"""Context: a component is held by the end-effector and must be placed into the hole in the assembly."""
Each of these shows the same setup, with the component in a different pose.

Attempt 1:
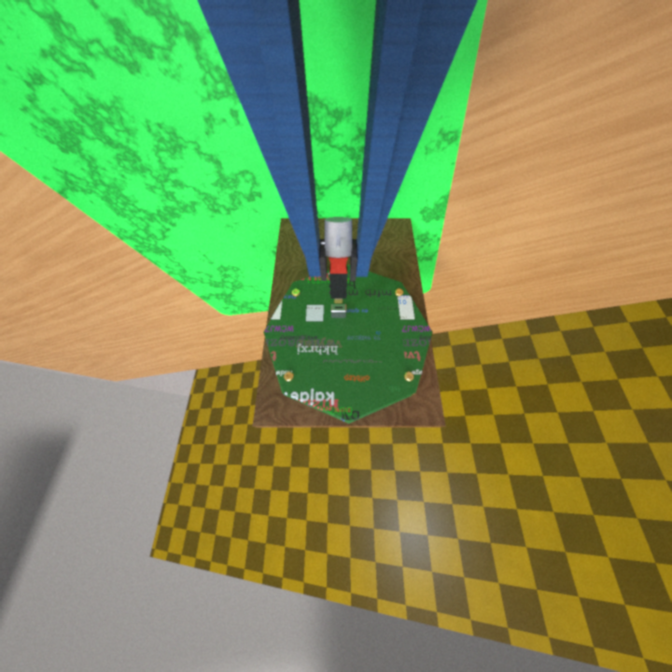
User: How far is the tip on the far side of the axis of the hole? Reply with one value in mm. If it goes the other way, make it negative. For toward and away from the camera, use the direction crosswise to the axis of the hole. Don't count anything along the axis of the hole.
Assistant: 0.0
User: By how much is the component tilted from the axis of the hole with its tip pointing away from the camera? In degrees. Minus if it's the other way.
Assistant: 0
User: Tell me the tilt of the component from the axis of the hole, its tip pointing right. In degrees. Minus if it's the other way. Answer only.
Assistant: 0

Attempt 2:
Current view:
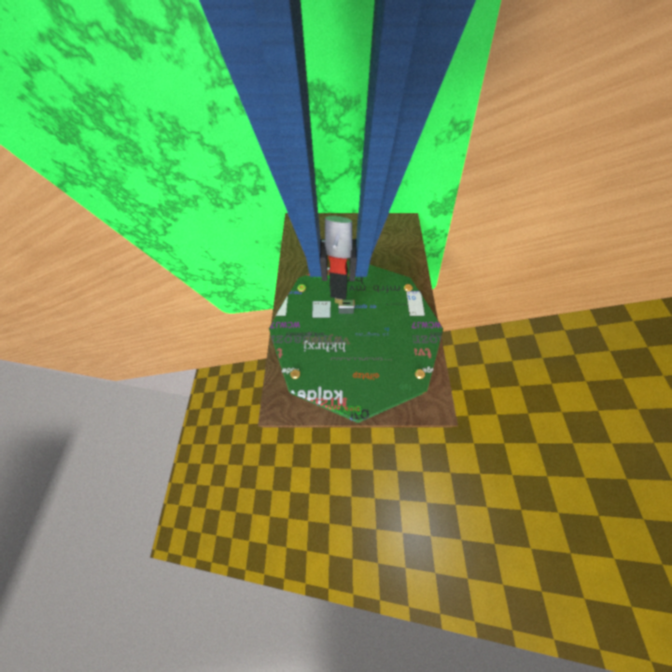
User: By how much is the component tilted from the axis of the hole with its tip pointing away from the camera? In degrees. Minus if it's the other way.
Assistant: 0
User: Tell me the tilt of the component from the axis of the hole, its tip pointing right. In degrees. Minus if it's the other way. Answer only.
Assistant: 0

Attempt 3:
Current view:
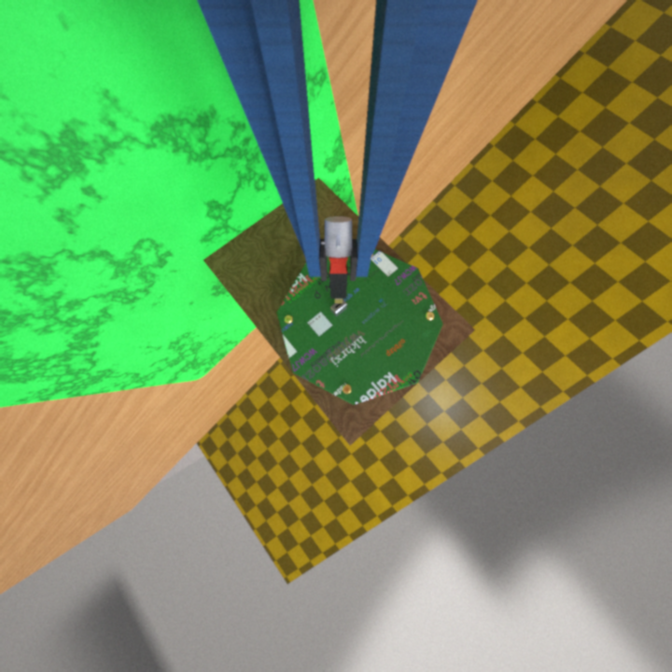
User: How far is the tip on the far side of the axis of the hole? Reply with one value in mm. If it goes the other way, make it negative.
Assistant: 0.1
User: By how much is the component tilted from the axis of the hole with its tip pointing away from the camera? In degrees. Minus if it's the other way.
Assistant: -11
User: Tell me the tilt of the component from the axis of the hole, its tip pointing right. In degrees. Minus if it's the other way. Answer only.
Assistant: -2

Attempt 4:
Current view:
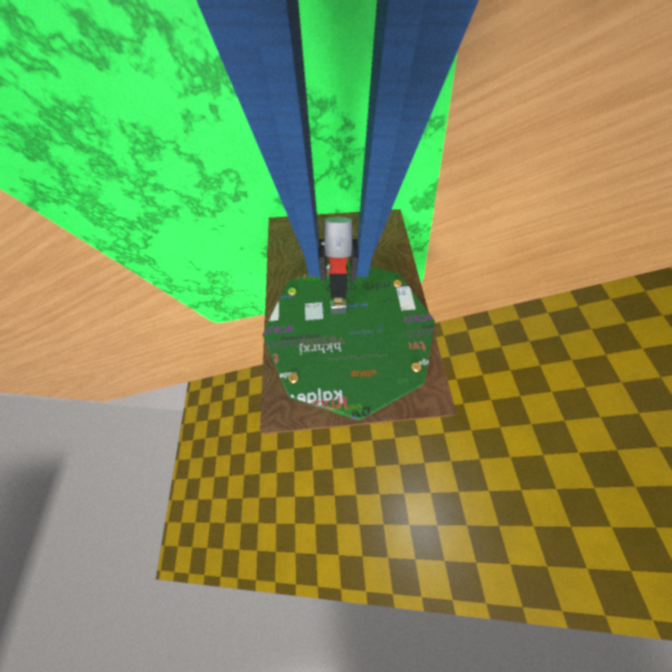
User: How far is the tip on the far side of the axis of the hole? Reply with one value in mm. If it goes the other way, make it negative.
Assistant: 0.1
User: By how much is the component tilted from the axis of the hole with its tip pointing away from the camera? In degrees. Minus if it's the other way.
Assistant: 1
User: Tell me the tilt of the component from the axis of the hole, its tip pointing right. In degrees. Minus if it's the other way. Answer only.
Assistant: 0

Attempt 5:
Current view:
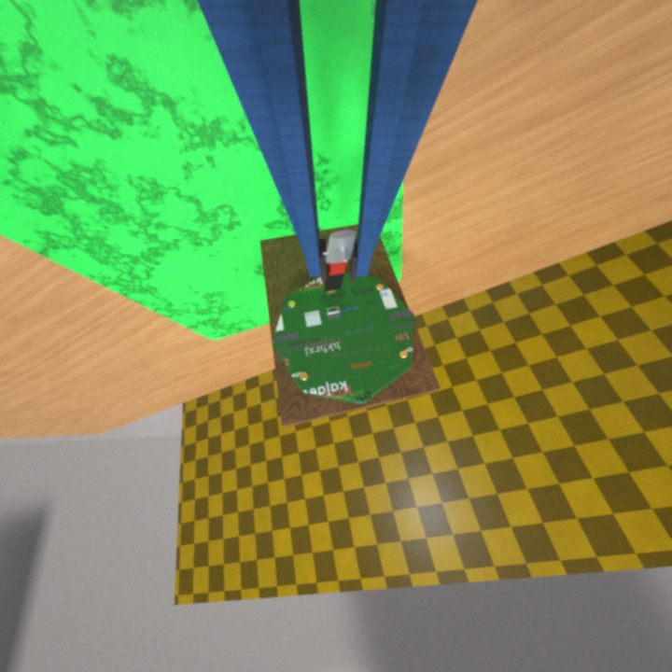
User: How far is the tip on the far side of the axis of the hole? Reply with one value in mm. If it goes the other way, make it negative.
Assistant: -4.0
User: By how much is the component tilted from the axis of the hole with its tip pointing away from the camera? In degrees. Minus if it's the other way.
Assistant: 14
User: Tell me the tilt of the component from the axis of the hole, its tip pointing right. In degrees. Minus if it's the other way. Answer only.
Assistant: -5

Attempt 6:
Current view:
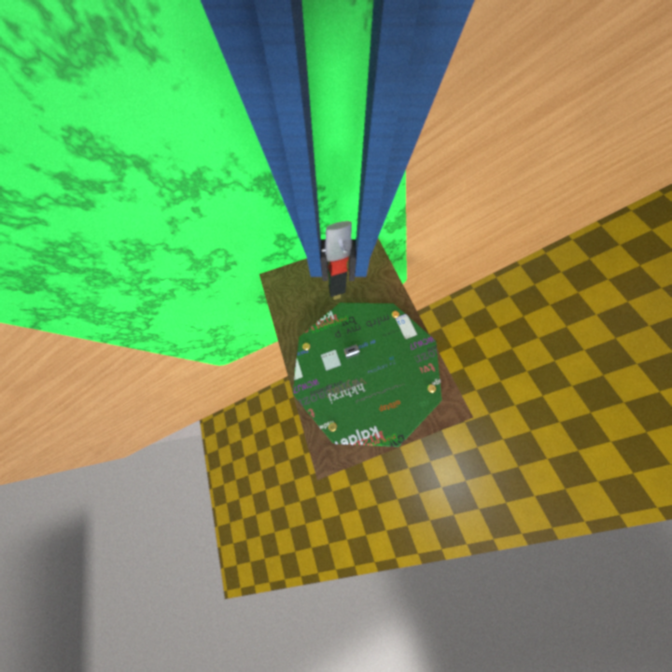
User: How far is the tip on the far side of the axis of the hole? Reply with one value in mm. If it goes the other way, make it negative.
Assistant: 22.1
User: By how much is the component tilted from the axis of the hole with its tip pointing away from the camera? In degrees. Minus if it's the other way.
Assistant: 2
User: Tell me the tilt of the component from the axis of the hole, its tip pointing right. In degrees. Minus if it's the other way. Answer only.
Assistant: -4

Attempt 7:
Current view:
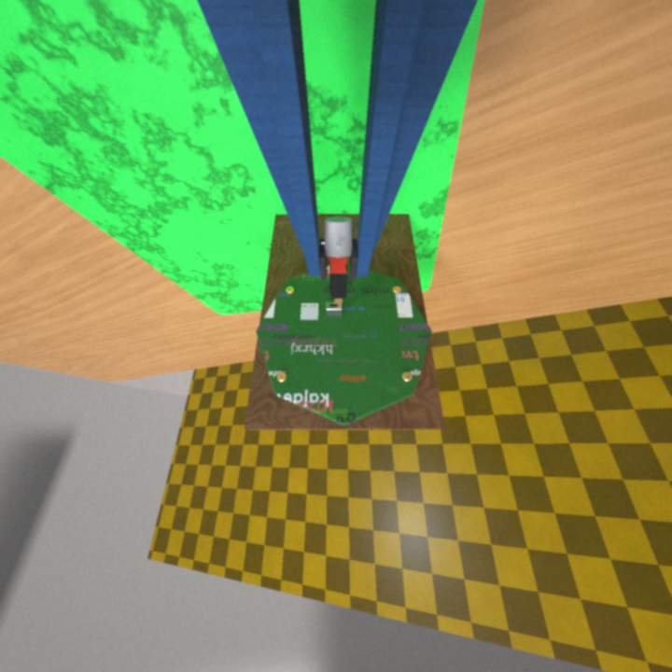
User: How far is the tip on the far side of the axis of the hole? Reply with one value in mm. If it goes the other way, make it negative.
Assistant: 1.5
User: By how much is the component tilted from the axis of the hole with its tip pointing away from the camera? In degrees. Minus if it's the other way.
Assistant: 0
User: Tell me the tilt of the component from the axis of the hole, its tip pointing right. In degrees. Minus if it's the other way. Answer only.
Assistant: 0

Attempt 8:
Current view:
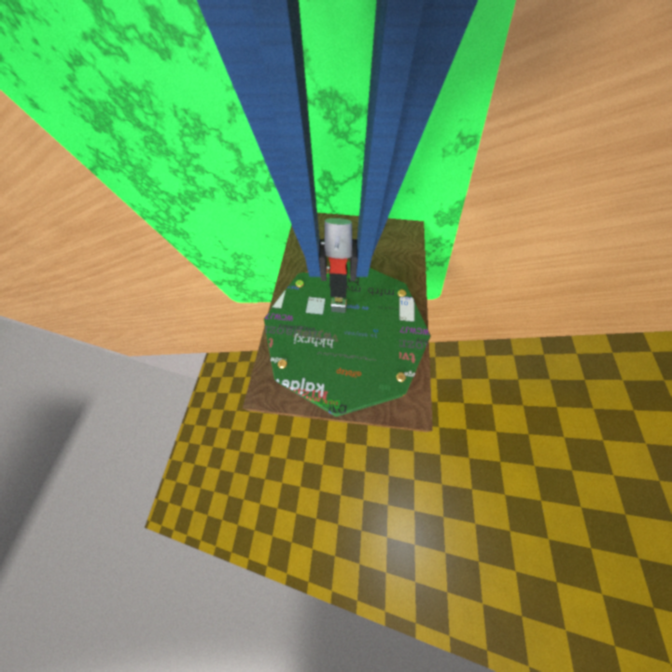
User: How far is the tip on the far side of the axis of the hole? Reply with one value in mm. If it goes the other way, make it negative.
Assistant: -2.5
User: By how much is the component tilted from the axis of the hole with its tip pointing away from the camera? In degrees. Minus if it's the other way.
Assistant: 2
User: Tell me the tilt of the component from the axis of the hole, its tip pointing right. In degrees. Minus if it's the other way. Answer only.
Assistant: 0
